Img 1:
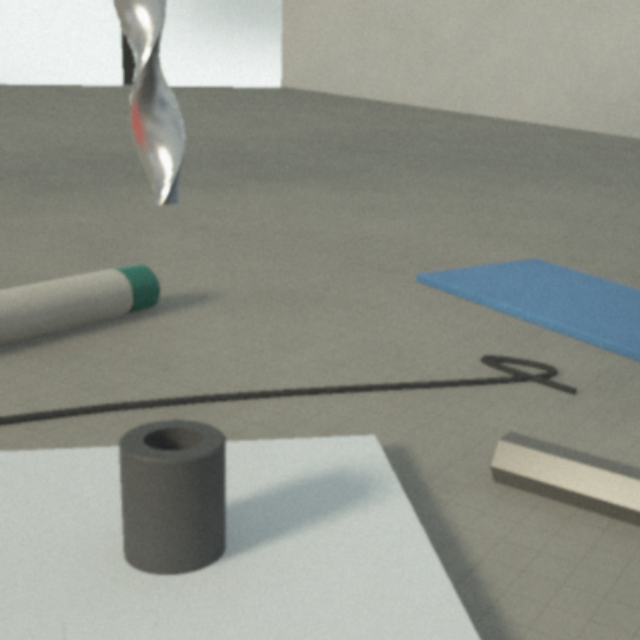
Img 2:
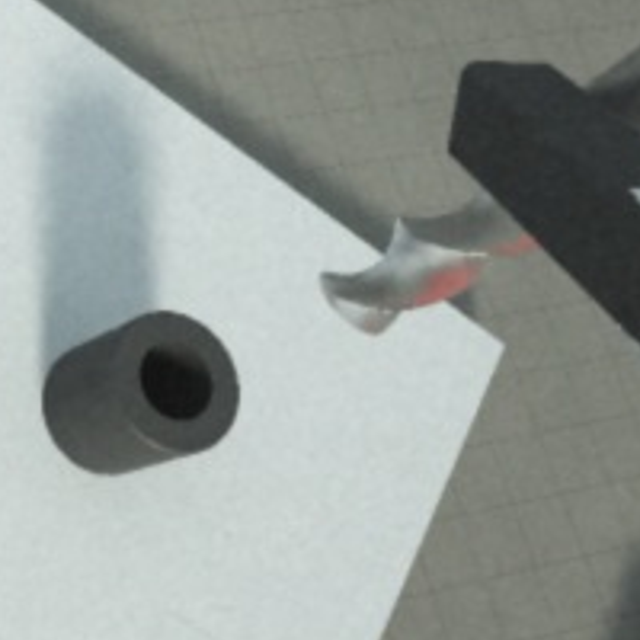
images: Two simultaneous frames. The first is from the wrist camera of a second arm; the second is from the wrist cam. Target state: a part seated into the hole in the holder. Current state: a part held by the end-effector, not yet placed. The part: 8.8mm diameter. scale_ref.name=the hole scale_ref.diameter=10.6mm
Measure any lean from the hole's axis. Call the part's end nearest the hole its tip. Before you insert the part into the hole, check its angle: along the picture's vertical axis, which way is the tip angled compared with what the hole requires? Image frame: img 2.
Down
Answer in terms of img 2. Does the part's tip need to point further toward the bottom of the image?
No
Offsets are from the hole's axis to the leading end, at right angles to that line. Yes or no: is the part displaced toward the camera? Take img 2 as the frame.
Yes
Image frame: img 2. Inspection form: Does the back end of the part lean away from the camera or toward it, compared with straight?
The back end leans 11° toward the camera.
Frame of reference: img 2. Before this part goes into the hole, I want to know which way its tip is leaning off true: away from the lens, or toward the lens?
Away from the lens
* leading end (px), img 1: (168, 204)
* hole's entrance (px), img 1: (173, 438)
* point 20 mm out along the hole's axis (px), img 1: (170, 338)
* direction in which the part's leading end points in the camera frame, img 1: [0.05, 0.97, 0.23]
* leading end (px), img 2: (350, 303)
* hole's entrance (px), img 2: (176, 380)
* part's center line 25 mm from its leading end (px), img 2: (447, 242)
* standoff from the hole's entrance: 44.1 mm
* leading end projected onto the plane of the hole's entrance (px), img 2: (167, 374)
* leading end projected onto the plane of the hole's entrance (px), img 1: (173, 435)
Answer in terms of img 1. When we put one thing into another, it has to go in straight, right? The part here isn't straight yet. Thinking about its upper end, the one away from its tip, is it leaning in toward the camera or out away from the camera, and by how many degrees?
Out away from the camera, 10 degrees.
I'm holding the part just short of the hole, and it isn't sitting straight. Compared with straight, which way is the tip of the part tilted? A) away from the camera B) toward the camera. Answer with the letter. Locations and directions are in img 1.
B
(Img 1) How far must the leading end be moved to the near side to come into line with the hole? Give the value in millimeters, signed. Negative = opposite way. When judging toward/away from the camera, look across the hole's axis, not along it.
1.4
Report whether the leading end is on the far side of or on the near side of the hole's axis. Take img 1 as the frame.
far side
